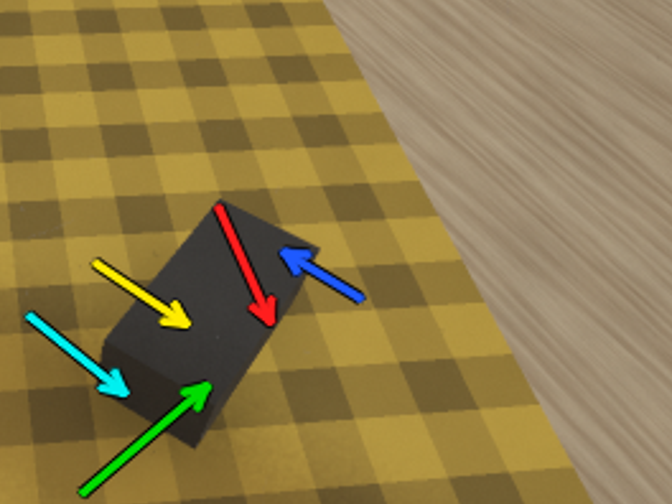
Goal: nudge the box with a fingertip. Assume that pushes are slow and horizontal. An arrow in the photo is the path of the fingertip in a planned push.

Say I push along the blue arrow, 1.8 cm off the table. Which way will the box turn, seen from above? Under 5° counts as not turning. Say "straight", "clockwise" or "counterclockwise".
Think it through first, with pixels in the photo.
The push goes from (360, 298) to (284, 252).
In the photo, it goes mostly left.
The center of mass is at (207, 318). Projected to the push's height, it's at (211, 308).
The push's line passes above the center of mass.
Pushing left, above the center of mass, turns it counterclockwise.
Answer: counterclockwise
